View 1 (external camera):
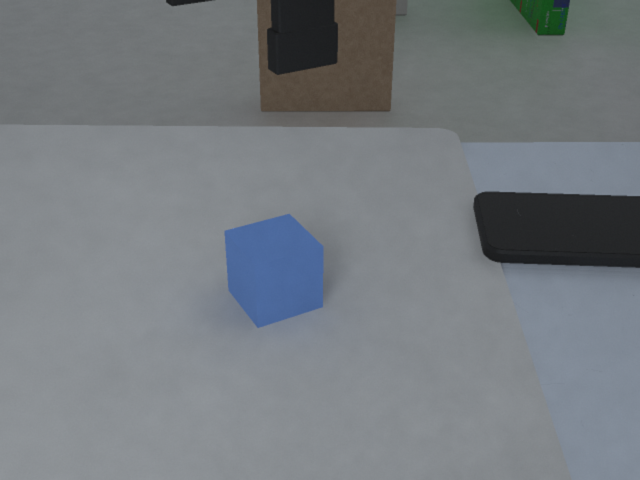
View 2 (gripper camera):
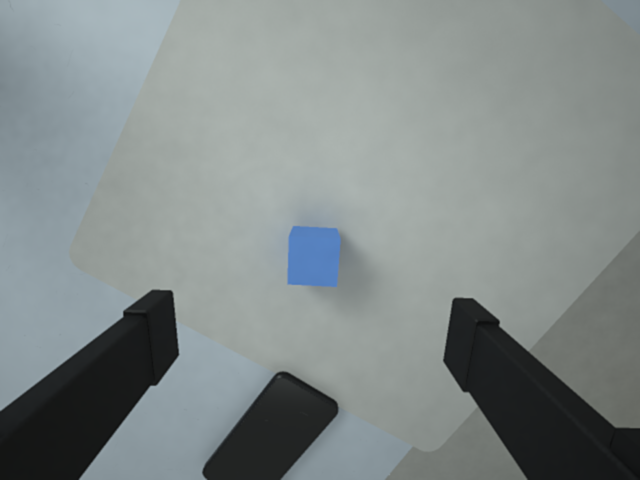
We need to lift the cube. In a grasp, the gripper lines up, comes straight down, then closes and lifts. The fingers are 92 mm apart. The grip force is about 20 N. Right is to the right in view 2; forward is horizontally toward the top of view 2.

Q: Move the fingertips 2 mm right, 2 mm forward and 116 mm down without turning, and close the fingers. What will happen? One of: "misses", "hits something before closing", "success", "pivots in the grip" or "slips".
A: success
